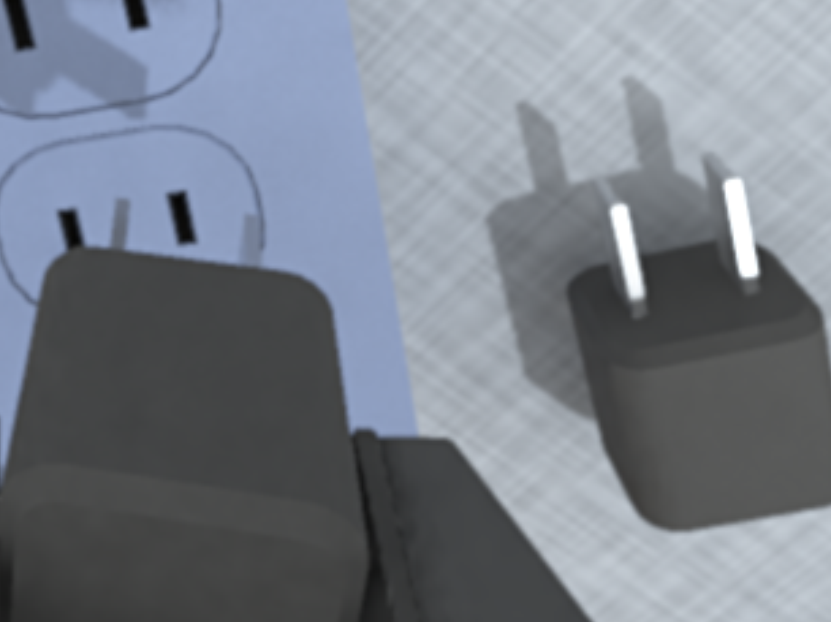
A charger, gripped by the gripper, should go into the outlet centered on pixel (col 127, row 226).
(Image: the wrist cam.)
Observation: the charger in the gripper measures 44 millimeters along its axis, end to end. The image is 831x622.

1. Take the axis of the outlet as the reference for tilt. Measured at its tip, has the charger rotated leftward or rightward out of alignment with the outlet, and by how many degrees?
Rightward, 5°
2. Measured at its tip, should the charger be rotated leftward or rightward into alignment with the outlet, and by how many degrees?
Leftward, 5°
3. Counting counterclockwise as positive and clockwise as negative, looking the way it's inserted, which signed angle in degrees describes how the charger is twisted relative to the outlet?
-16°
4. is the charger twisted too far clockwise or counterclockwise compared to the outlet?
clockwise
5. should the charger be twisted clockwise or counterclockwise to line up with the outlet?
counterclockwise
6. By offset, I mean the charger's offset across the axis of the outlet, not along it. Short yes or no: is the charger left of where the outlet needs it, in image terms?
No
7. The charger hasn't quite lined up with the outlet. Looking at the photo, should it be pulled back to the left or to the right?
It should be pulled back to the left.
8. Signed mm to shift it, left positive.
6.1 mm
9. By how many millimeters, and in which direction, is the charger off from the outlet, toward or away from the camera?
8.8 mm toward the camera
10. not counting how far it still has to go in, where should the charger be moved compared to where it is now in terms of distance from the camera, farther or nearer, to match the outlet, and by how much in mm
farther, 8.8 mm
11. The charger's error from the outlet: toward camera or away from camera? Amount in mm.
Toward camera, 8.8 mm.
